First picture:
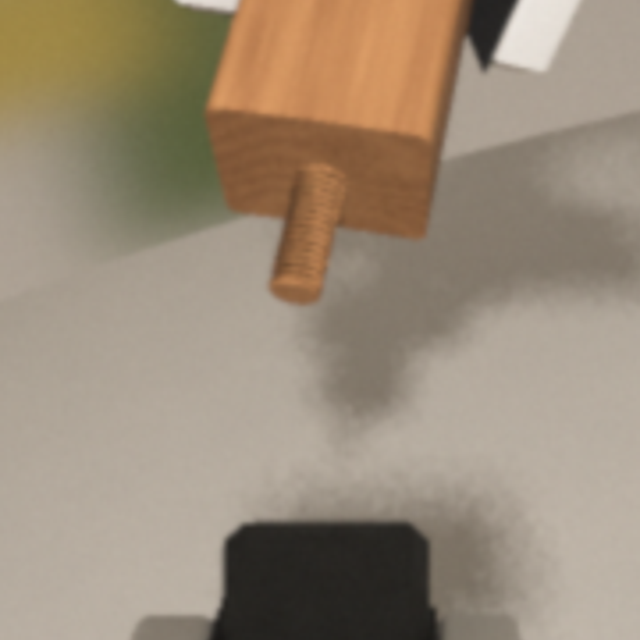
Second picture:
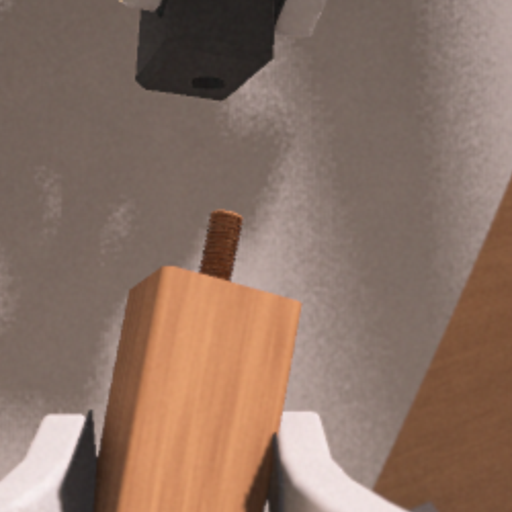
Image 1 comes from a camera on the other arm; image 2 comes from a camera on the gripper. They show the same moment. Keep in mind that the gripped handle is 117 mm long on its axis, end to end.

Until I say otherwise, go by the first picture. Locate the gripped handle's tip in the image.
[293, 294]
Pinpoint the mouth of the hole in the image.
[310, 559]
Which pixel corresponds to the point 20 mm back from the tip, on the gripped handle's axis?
[330, 138]
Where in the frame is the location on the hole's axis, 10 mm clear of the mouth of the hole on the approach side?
[312, 471]
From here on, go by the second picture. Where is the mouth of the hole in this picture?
[207, 83]
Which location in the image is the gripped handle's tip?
[226, 216]
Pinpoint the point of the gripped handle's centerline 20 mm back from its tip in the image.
[205, 325]
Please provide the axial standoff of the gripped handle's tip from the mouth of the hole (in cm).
2.78
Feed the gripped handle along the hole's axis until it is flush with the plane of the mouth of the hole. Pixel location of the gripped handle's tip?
[232, 71]
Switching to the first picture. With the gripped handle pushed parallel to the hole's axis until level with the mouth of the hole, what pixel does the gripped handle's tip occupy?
[286, 539]
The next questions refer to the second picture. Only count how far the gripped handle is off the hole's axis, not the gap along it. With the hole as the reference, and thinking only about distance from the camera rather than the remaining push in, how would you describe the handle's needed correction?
Further from the camera
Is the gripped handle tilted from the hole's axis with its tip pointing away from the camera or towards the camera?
Away
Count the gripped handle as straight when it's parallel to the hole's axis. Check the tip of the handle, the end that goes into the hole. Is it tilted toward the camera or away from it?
Away from it
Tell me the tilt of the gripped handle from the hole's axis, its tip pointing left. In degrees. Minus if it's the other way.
-9
